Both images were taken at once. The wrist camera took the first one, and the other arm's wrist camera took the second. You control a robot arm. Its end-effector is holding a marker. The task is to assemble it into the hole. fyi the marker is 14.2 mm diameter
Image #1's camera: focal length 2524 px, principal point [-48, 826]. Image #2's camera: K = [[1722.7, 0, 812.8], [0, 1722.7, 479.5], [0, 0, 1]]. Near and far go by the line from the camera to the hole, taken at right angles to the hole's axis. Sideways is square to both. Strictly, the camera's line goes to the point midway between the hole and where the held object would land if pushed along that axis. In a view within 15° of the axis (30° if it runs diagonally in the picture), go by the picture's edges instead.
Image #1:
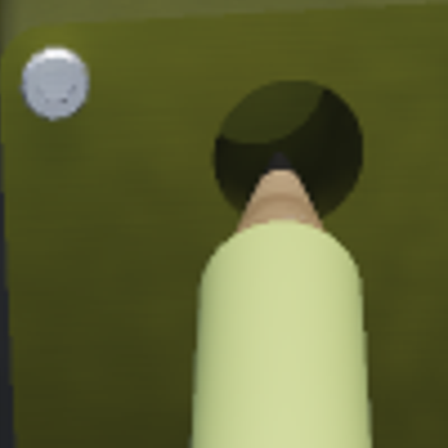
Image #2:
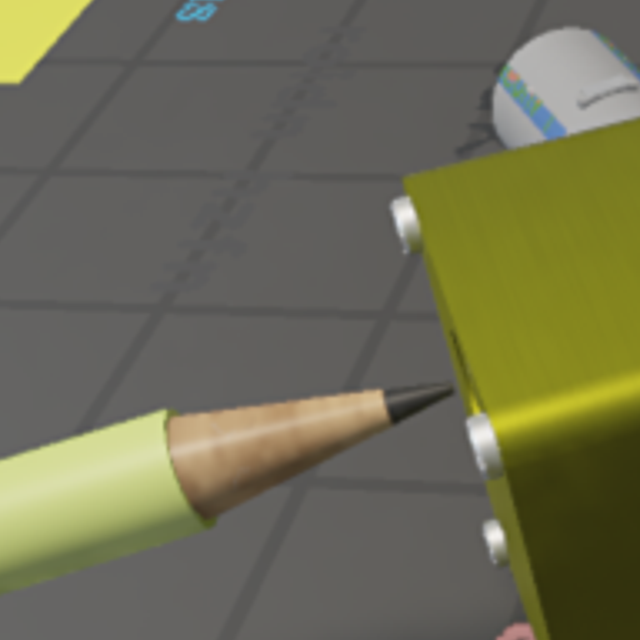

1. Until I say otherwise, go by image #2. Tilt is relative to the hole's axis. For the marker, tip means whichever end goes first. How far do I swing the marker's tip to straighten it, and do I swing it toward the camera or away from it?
9°, away from the camera
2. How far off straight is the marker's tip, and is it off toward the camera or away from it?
9°, toward the camera
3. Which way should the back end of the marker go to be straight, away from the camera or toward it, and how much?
Toward the camera, 9 degrees.
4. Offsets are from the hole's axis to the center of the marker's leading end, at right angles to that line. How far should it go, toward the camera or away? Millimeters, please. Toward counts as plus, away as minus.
+0.7 mm
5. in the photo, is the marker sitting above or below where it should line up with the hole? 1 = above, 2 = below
1
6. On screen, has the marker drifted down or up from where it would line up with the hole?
Up
